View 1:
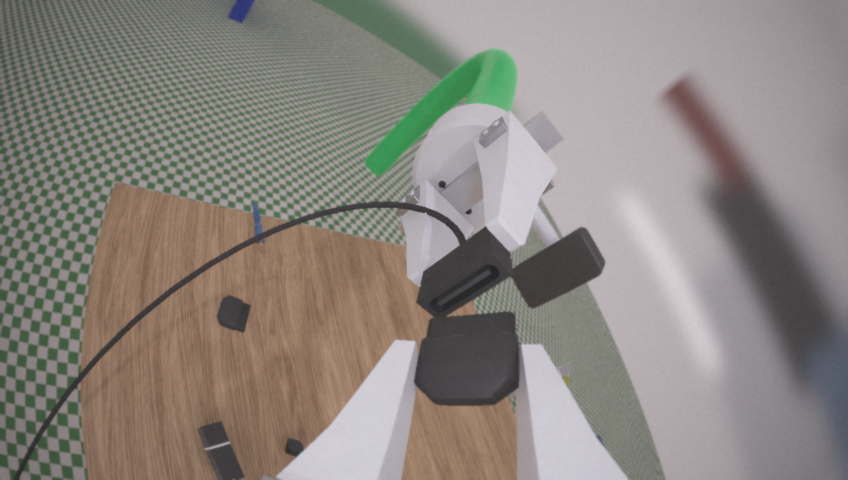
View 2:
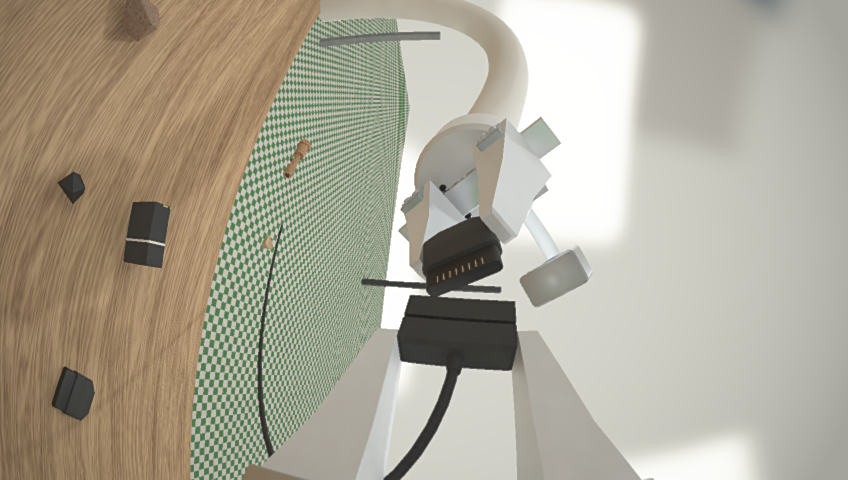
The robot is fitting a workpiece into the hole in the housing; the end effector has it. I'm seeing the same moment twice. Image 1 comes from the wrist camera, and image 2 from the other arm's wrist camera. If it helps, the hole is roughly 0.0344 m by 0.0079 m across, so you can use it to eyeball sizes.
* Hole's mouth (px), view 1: x=462, y=290
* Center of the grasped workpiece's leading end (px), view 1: x=471, y=319
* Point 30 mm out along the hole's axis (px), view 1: x=458, y=347
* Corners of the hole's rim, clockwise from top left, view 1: x=425, y=304, x=490, y=261, x=503, y=274, x=438, y=314
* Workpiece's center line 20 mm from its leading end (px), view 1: x=467, y=366
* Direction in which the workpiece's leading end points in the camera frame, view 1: [0.16, -0.68, 0.71]
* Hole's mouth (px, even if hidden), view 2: x=461, y=310
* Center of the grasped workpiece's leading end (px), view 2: x=464, y=279
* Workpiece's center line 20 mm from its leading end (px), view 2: x=460, y=248
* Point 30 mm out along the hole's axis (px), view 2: x=467, y=266
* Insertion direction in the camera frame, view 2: [-0.17, 0.52, -0.84]
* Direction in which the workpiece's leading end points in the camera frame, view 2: [0.00, 0.62, -0.78]
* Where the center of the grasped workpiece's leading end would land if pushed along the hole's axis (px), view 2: x=461, y=298
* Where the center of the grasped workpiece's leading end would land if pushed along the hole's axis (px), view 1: x=472, y=299
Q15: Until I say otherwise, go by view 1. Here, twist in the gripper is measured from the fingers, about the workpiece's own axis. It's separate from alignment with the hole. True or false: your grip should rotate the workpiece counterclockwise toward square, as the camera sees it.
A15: False
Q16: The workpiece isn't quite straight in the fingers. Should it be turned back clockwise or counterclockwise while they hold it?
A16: It should be turned back clockwise, 15 degrees.
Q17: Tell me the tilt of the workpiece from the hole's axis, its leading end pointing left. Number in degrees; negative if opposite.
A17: -2
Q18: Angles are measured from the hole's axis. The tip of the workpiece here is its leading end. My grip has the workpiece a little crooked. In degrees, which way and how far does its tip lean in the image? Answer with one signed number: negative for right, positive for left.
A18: -2°
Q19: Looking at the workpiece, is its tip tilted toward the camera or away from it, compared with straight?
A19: toward
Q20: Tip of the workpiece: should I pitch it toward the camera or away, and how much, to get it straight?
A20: Away, 12°
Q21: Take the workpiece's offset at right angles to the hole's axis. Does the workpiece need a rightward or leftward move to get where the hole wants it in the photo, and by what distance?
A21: Leftward, 4 mm
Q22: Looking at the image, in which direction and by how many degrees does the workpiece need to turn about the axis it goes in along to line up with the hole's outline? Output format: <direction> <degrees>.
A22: counterclockwise 27
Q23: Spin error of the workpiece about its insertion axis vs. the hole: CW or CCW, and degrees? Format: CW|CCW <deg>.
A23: CW 27
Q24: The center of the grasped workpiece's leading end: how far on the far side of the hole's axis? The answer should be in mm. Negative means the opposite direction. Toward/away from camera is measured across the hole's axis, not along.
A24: +5
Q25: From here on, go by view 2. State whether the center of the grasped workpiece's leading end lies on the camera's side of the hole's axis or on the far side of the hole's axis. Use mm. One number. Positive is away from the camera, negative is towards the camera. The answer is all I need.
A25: -6
